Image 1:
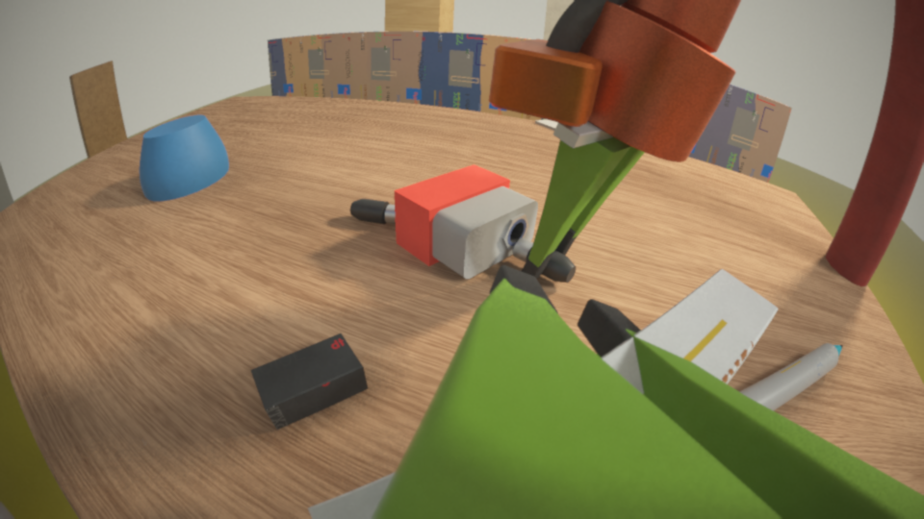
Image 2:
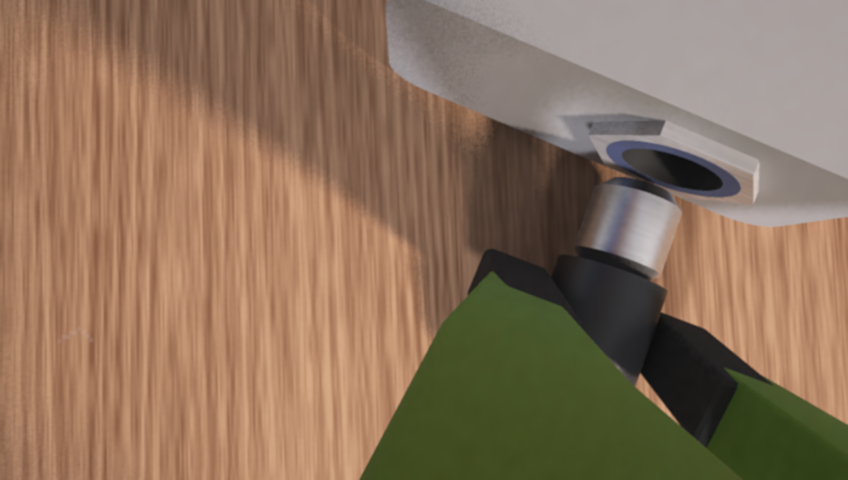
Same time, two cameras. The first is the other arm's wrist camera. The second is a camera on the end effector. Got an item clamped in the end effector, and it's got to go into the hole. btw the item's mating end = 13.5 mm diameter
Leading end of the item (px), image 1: [516, 246]
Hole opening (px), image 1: [517, 232]
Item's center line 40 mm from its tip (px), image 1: [570, 273]
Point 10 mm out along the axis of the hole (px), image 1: [529, 239]
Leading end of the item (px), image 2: [641, 188]
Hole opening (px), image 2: [670, 169]
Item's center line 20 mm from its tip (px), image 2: [598, 310]
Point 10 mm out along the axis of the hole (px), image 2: [644, 235]
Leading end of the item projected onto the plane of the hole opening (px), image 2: [644, 180]
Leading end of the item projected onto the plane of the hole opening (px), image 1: [515, 245]
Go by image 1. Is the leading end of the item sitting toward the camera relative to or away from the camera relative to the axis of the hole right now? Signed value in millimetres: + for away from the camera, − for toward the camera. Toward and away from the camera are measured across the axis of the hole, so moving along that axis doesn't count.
5.7
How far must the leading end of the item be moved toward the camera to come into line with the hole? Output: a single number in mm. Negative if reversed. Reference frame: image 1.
5.7
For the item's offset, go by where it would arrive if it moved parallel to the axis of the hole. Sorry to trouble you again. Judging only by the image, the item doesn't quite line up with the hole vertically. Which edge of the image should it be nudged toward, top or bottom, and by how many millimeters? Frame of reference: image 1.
Top, 7.8 mm
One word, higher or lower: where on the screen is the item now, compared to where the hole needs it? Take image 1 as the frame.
lower
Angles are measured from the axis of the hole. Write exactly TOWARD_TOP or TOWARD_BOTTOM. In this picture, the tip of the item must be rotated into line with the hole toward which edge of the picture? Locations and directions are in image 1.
TOWARD_TOP
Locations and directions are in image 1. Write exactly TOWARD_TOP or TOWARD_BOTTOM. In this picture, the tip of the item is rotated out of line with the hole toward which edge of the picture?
TOWARD_BOTTOM
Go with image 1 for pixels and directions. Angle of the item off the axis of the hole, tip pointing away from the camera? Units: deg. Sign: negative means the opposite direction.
-2
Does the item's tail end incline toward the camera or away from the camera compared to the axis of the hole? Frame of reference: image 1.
Away
